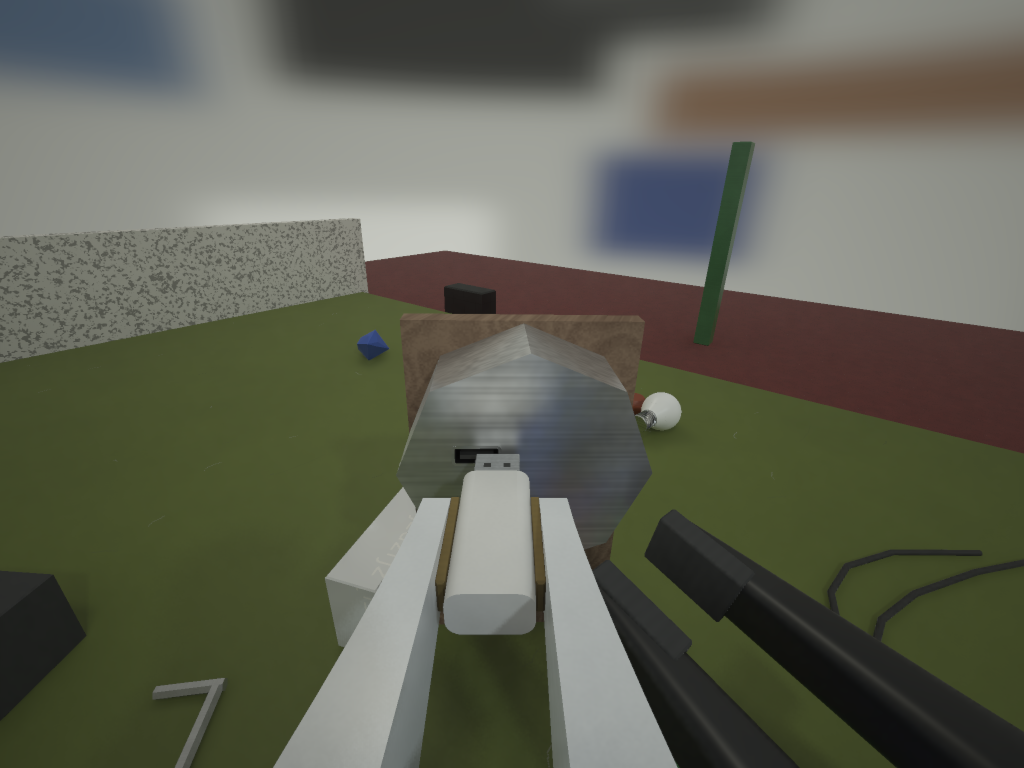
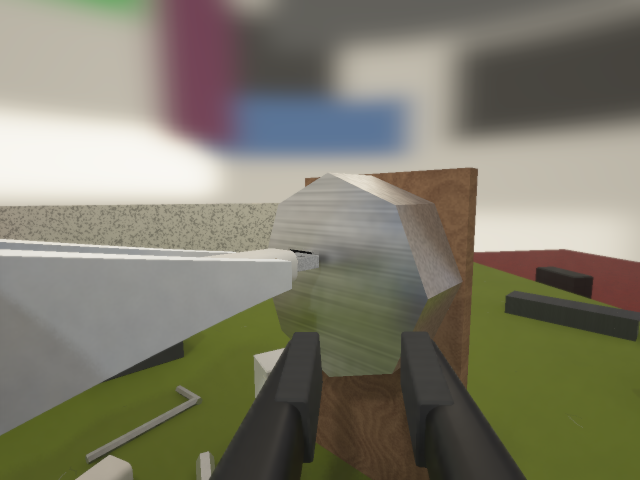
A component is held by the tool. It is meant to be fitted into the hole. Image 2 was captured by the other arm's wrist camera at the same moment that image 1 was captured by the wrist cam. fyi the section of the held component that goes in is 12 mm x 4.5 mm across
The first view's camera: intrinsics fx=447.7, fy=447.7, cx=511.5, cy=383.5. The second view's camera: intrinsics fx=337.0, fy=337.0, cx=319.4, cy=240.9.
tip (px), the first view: [497, 460]
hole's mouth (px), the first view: [476, 456]
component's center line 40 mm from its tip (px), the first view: [492, 571]
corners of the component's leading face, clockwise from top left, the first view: [476, 453], [519, 453], [519, 466], [476, 466]
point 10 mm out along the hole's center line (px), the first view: [475, 477]
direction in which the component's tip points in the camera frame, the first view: [0.00, -0.40, 0.92]
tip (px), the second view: [308, 259]
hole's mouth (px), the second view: [300, 256]
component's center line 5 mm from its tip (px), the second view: [297, 261]
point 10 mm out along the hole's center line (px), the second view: [280, 260]
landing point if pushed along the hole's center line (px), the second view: [311, 259]
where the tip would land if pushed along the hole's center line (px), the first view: [497, 456]
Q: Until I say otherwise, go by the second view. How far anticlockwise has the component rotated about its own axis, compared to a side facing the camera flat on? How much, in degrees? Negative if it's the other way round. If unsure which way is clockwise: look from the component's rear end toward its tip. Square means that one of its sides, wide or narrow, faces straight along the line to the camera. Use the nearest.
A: -12
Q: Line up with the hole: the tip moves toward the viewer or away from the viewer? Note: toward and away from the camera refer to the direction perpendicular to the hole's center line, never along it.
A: away
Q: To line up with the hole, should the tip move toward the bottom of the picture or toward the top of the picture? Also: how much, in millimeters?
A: up, 1.7 mm
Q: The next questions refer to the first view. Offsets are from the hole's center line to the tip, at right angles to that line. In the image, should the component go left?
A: Yes
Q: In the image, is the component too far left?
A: No
